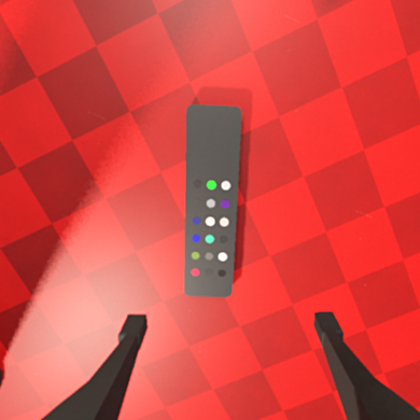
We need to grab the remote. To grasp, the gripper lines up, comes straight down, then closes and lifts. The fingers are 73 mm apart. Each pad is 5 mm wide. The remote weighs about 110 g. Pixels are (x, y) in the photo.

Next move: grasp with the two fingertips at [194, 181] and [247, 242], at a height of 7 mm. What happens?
A finger hits the remote on the way in.
